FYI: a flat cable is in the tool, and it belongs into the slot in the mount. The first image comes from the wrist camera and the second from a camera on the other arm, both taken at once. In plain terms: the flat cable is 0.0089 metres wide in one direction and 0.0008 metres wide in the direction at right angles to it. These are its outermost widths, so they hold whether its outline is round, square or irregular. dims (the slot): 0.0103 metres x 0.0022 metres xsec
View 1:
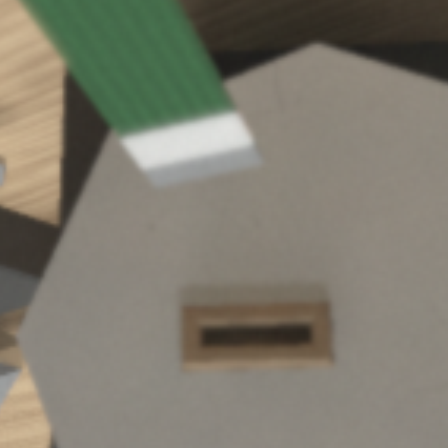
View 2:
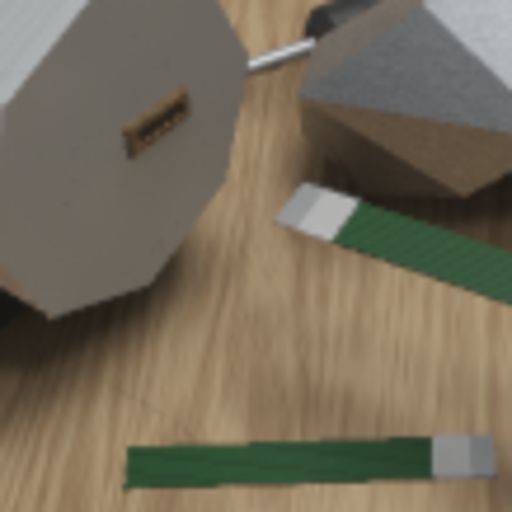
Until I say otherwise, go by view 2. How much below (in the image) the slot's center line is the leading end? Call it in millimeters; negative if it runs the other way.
2.7
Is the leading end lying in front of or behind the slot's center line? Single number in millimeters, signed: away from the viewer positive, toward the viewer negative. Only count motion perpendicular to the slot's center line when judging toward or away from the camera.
6.3
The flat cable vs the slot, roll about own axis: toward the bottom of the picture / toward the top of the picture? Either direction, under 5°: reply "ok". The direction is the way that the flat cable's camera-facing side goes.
down
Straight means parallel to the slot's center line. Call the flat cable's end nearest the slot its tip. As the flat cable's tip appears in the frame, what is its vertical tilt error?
Tip tilted down
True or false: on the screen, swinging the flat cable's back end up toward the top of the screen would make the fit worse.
True
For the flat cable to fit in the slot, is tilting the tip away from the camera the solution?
Yes
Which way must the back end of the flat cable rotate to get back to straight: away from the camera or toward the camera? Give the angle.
Toward the camera, 6°
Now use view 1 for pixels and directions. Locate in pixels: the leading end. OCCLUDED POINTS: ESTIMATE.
(209, 171)
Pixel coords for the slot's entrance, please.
(256, 333)
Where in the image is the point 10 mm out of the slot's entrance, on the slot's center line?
(249, 301)
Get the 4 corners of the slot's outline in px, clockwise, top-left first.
(200, 324), (311, 320), (312, 343), (200, 346)
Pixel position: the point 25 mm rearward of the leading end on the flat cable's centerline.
(118, 29)
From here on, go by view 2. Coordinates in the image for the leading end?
(289, 203)
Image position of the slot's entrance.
(161, 123)
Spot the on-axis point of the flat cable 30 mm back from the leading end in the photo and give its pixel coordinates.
(463, 262)
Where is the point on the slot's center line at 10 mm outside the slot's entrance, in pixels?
(208, 145)
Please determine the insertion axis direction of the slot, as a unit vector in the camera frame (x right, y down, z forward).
[-0.75, -0.42, 0.51]
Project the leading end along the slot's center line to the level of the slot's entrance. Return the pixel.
(175, 148)
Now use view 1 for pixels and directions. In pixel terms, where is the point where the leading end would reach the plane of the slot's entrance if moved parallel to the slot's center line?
(231, 267)
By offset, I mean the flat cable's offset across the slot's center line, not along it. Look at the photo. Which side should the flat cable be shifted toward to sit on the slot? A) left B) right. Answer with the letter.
B
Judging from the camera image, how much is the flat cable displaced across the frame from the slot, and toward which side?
0.9 mm toward the left
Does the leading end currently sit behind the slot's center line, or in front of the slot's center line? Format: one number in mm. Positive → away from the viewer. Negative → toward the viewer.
6.8
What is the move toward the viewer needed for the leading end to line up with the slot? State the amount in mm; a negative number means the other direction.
6.8
